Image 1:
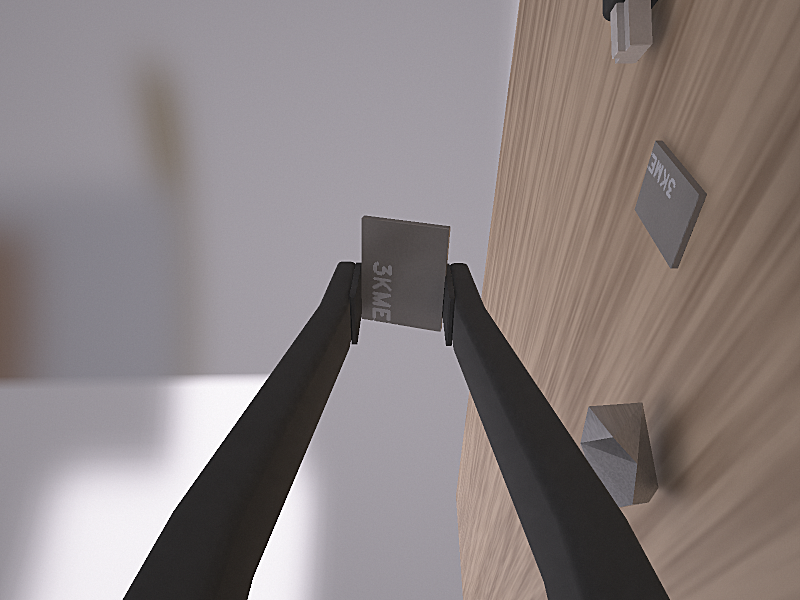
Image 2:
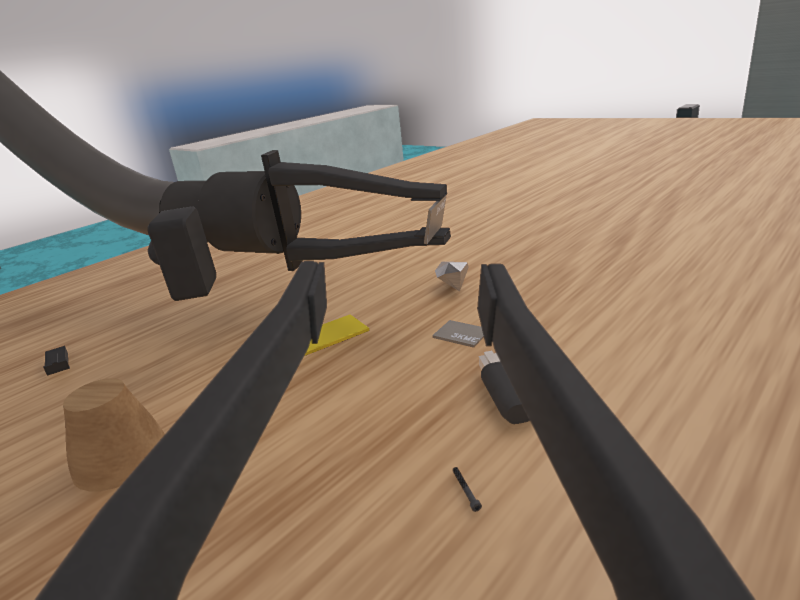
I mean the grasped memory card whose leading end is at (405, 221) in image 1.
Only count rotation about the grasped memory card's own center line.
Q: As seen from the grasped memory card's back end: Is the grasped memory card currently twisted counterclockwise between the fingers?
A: yes
